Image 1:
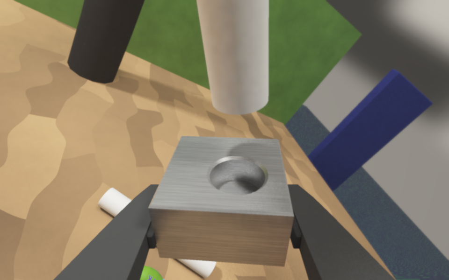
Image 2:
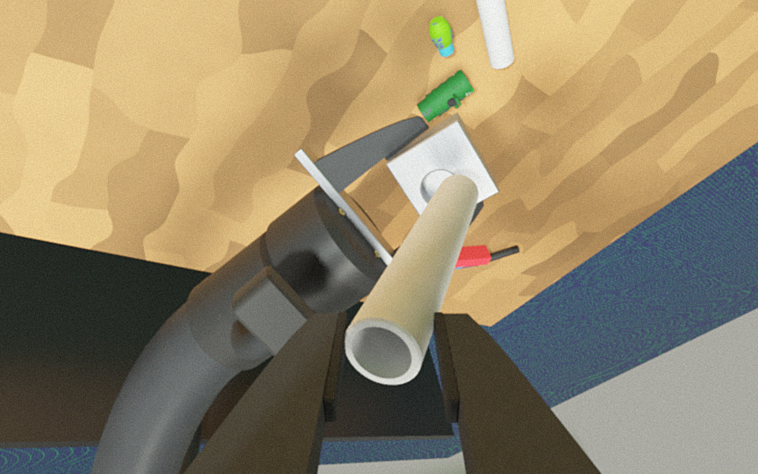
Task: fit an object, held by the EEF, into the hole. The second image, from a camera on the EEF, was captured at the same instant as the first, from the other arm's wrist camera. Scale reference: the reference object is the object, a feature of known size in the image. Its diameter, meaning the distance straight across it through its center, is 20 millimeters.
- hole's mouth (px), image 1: [237, 173]
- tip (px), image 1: [240, 99]
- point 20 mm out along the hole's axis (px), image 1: [238, 125]
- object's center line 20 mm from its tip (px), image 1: [235, 43]
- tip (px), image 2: [458, 194]
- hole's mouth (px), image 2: [440, 188]
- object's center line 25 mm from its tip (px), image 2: [449, 211]
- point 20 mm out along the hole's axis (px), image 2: [438, 201]
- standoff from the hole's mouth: 24.8 mm
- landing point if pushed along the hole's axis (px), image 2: [457, 179]
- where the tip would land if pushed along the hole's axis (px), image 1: [238, 156]

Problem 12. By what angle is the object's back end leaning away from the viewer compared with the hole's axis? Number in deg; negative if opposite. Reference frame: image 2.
0

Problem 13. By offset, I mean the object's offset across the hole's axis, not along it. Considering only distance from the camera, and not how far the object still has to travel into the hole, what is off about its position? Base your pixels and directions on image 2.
It is too close to the camera

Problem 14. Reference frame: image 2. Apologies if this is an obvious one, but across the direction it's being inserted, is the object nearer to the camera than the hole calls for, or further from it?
nearer

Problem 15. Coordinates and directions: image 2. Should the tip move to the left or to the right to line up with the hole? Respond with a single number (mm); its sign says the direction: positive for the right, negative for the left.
-9.4

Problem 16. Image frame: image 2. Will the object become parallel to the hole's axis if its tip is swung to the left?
yes

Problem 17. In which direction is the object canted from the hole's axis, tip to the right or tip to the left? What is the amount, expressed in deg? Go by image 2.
9 degrees right
